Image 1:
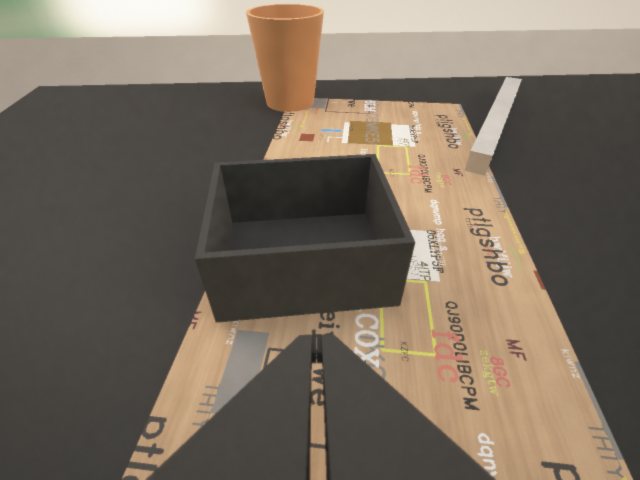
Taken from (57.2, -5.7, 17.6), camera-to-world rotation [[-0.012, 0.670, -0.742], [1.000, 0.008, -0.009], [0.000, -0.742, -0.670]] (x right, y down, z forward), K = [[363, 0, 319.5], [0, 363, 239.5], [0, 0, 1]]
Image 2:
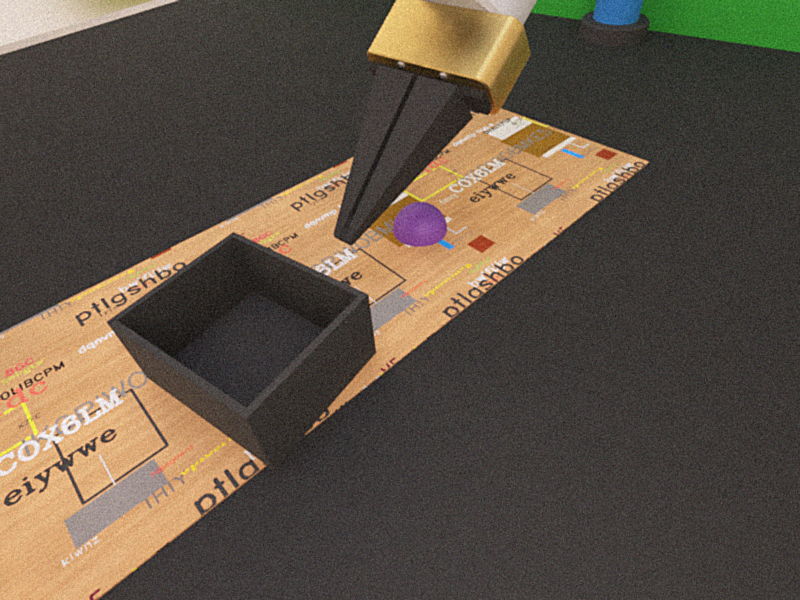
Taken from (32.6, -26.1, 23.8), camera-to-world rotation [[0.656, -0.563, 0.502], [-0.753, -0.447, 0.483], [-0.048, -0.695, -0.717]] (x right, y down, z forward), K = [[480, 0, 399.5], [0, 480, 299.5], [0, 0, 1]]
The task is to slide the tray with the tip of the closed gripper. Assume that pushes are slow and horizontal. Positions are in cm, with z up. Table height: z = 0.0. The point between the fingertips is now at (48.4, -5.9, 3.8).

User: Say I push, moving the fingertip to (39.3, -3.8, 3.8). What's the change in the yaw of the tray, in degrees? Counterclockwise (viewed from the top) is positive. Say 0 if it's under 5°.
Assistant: 28

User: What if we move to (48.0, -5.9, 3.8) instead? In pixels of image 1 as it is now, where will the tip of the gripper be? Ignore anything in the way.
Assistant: (316, 332)

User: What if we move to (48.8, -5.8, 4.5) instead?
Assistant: (320, 337)

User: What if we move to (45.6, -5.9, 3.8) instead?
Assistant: (317, 289)
